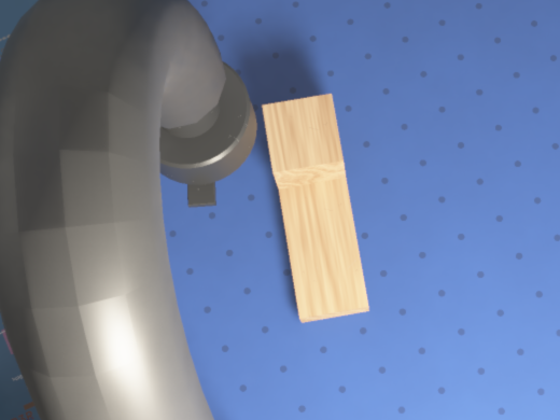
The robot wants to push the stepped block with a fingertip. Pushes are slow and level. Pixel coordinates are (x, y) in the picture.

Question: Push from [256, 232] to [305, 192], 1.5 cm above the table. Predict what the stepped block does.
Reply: It slides along with almost no turn.
